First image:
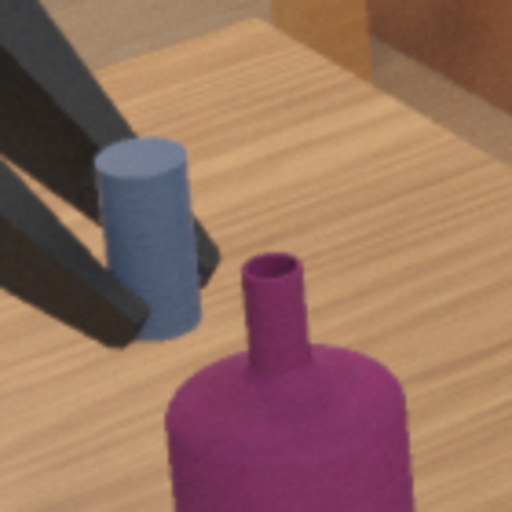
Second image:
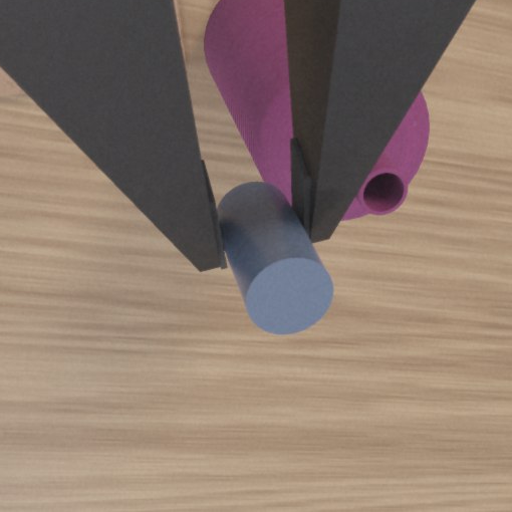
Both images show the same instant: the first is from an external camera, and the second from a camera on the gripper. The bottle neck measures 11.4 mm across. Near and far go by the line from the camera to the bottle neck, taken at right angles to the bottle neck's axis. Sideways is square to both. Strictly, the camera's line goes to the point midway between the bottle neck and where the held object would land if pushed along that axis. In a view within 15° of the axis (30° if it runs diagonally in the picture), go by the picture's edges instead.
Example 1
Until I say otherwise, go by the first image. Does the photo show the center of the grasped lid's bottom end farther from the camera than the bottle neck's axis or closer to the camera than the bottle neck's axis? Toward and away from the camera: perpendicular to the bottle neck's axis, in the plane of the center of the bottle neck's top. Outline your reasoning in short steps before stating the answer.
The first image: leading end at (157, 321), bottle neck at (271, 266)
The second image: leading end at (252, 215), bottle neck at (383, 192)
Let g be the gap along the axis, d the offset away from the first image's camera, and s the offset to the right in the first image
s ≈ -21.1 mm
In the first image it looks -7.5 mm out along the axis: 0.89 g + 0.47 d + 0.01 s = -7.5
In the second image it looks -24.4 mm across the axis (right is positive): 0.98 d + 0.21 s = -24.4
Solving: g = 2.6 mm, d = -20.4 mm
Answer: closer
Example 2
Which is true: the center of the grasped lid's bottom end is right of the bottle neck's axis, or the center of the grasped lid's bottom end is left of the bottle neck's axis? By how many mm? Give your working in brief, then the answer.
Leading end at (157, 321), bottle neck at (271, 266)
Gap along the axis ≈ 2.4 mm
Pushed straight on, it lands at (158, 333)
Its miss has a component of 118.7 px left
Scale that way ≈ 5.62 px/mm
Offset = 118.7 / 5.62 = 21.1 mm
Answer: left, 21.1 mm
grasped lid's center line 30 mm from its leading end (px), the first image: (141, 167)
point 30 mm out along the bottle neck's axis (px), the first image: (256, 116)
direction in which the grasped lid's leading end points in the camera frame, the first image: [0.07, 0.93, 0.36]
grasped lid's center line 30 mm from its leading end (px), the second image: (287, 291)
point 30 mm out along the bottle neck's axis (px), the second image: (435, 261)
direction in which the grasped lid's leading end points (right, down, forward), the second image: [-0.27, -0.47, 0.84]
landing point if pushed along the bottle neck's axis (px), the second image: (250, 210)
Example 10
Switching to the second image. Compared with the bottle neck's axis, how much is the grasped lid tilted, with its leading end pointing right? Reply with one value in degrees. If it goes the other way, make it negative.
-1
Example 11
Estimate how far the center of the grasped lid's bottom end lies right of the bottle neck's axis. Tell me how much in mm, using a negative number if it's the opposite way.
-26.4
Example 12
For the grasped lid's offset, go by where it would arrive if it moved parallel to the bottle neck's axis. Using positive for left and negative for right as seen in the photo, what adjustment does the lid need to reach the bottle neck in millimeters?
-26.4 mm
